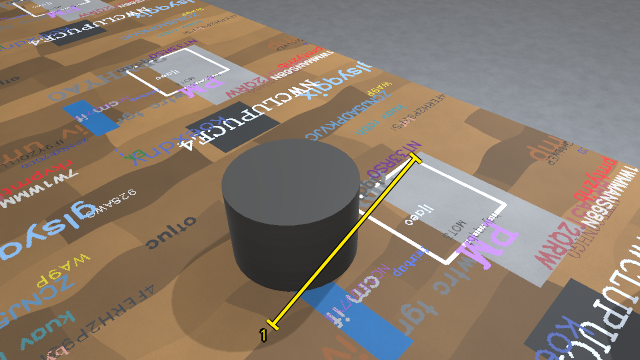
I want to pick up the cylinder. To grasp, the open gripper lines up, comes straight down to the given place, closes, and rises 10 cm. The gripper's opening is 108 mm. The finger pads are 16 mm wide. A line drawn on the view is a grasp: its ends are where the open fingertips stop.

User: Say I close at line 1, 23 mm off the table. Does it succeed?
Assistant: No.

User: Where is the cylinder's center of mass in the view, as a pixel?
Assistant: [293, 211]
